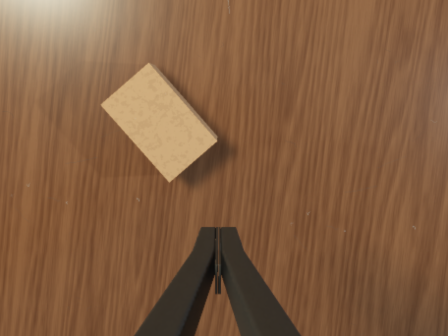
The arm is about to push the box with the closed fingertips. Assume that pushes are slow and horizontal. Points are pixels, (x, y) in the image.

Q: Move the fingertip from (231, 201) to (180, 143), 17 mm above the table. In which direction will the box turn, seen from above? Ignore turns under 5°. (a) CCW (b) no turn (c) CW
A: b
